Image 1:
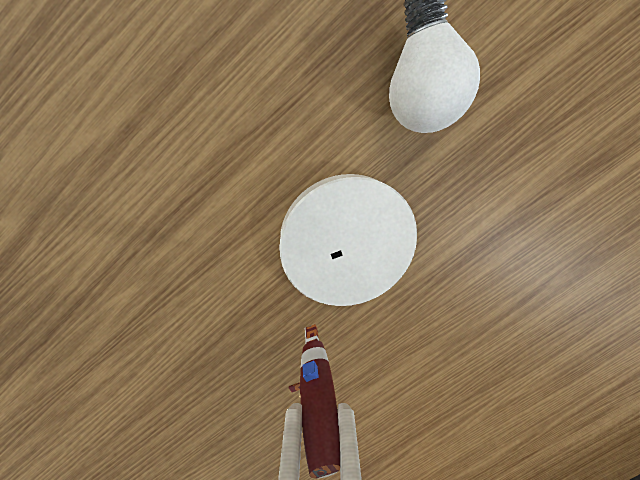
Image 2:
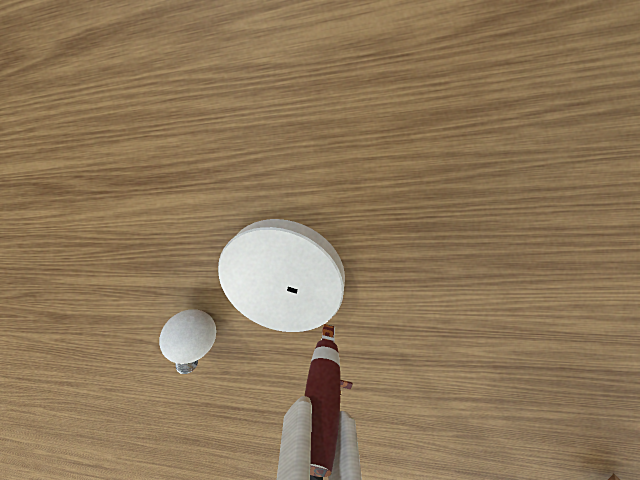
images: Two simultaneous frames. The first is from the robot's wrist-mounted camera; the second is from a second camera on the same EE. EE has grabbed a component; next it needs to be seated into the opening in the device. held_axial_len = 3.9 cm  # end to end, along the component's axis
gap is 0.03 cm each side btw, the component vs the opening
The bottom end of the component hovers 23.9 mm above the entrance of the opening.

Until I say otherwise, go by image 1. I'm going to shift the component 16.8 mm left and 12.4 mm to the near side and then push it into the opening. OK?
Not yet. That move goes the wrong way. Swing the component's back end 2 deg right and 3 deg to the near side, pivoting on its tip. Turn it 2 deg clockwise, as seen from its back end. Move the component 16.8 mm right and 12.4 mm to the near side. Then guide it straight in.

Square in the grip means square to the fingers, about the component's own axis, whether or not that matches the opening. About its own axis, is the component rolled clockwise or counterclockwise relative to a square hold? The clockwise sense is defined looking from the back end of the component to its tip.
counterclockwise
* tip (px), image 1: (311, 327)
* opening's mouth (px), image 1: (336, 254)
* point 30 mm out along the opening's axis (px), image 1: (355, 297)
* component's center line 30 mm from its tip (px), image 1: (320, 423)
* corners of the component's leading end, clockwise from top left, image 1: (304, 327), (315, 323), (317, 327), (306, 331)
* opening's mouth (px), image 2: (292, 290)
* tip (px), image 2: (329, 327)
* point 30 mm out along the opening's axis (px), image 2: (270, 345)
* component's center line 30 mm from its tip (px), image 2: (320, 422)
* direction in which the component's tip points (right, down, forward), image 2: [0.11, -0.41, 0.91]
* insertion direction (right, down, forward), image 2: [0.16, -0.44, 0.88]
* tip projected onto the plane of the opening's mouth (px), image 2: (336, 284)
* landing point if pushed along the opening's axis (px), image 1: (305, 289)

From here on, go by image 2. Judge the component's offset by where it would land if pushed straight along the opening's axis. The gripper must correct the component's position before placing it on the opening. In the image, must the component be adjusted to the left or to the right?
To the left

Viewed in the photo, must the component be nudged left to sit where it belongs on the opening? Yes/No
Yes
